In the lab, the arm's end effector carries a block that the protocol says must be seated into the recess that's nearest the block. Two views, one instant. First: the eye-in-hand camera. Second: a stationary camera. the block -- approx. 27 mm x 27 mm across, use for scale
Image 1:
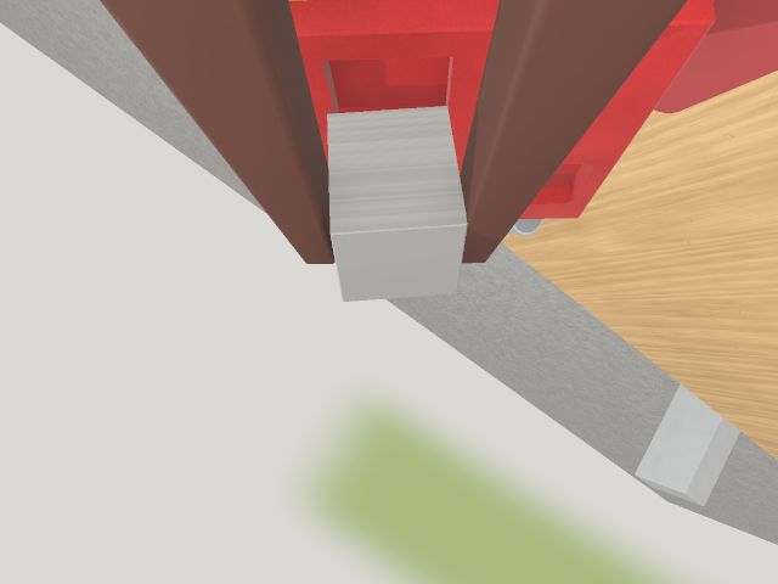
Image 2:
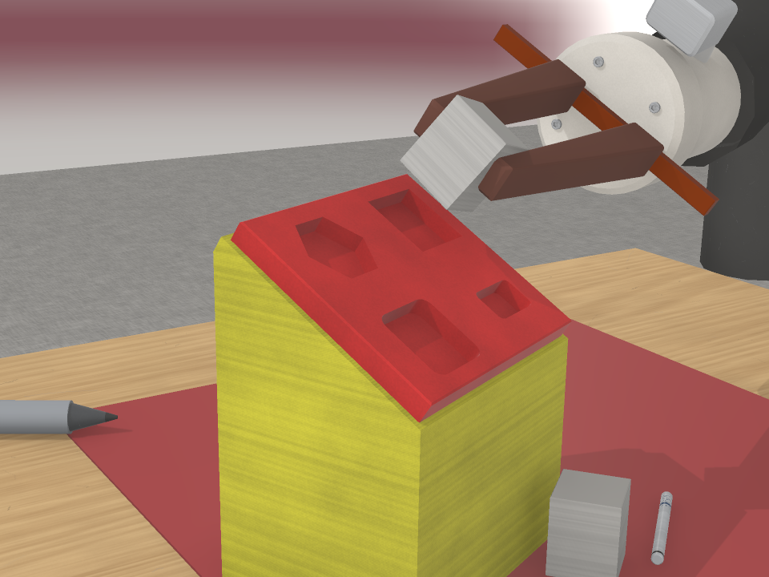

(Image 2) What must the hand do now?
Tilt the block's rear end 9° to the left and 12° nearer to the camera, pivoting on its leading end. Shift the block 1.3 mm nearer to the camera. Then slide it straight in.

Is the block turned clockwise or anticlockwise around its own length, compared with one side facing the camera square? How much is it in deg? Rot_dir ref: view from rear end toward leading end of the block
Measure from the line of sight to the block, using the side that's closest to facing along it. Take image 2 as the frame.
19° clockwise
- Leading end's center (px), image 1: [388, 151]
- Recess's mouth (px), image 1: [389, 97]
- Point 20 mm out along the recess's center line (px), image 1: [390, 169]
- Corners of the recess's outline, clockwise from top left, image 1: [322, 60], [453, 57], [446, 127], [338, 129]
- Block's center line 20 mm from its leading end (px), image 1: [394, 217]
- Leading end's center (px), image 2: [436, 187]
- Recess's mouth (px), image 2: [415, 219]
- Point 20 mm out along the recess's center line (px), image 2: [440, 180]
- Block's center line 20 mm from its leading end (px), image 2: [470, 148]
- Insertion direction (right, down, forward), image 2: [-0.46, 0.72, 0.52]
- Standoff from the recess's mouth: 16.0 mm
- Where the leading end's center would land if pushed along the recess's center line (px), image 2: [416, 218]
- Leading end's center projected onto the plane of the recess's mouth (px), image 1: [388, 94]
